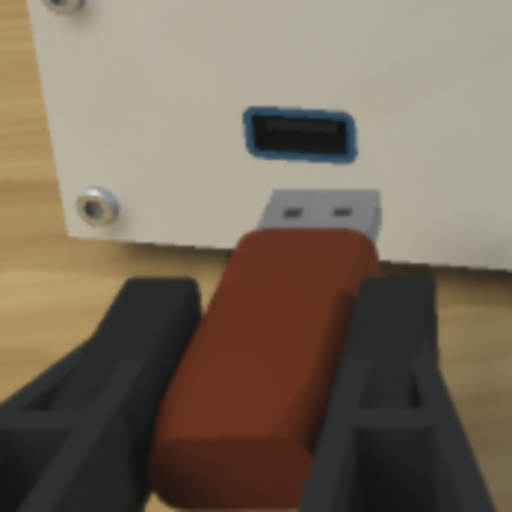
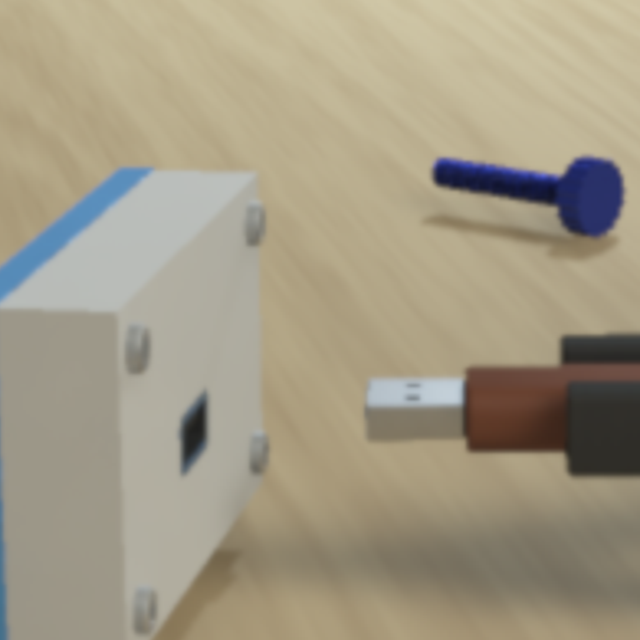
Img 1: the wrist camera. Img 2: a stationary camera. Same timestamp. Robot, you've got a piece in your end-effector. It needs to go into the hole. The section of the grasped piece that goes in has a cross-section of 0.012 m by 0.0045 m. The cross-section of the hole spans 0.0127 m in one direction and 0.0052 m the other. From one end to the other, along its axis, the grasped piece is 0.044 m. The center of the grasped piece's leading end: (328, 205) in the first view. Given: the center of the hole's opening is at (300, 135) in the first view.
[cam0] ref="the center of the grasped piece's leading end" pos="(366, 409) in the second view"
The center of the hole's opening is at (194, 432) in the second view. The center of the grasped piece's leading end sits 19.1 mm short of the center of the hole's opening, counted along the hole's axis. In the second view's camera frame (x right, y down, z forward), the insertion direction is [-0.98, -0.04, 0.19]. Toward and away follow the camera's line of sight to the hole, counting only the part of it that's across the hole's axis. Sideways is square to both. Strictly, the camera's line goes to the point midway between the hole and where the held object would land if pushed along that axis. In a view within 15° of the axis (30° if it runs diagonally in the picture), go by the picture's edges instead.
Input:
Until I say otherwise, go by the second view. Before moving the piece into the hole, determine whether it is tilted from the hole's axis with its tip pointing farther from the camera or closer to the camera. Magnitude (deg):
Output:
8° closer
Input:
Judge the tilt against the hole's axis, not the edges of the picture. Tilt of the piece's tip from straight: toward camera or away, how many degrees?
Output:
Toward, 8°
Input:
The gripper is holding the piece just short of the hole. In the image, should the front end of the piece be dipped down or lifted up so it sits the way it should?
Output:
up
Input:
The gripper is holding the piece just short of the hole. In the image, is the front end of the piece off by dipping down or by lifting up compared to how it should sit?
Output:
down
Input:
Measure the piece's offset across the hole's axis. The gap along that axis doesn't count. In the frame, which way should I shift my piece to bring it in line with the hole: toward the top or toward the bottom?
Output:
bottom
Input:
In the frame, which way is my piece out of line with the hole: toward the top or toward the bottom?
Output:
top
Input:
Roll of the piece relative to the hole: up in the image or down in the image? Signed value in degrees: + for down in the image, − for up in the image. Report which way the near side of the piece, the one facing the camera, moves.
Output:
0
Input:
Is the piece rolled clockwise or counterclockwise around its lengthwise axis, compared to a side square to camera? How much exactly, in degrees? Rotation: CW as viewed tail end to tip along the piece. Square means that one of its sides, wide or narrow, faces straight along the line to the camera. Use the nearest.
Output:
16° counterclockwise
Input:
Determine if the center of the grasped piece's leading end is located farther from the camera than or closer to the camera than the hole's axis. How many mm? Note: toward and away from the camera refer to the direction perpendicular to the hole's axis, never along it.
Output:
9.4 mm farther
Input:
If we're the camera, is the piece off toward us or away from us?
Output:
away from us
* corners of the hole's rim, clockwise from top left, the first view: (251, 114), (346, 119), (349, 156), (254, 150)
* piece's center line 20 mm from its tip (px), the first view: (293, 303)
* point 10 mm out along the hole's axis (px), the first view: (272, 170)
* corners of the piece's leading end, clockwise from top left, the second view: (367, 378), (368, 414), (365, 441), (364, 405)
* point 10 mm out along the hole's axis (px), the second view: (276, 436)
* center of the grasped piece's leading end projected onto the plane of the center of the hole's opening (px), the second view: (212, 403)
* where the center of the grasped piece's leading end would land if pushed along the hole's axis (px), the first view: (375, 134)
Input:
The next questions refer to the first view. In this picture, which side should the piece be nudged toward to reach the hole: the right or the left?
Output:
It should be nudged toward the left.
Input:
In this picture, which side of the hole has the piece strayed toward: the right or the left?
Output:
It has strayed toward the right.
